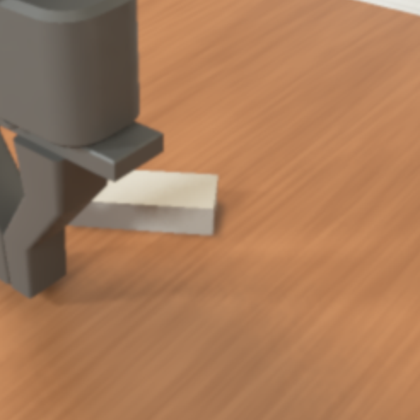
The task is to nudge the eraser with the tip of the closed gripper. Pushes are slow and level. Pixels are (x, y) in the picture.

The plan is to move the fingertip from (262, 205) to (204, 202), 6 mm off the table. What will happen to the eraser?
It slides along with almost no turn.
